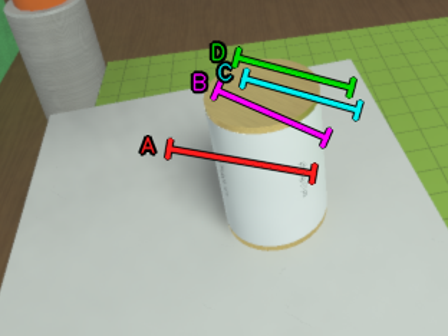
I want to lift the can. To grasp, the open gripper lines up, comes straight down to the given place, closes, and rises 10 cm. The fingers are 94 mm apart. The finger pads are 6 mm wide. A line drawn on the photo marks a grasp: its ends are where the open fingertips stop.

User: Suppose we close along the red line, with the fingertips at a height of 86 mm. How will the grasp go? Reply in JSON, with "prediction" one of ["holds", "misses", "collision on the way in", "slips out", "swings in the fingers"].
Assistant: {"prediction": "slips out"}
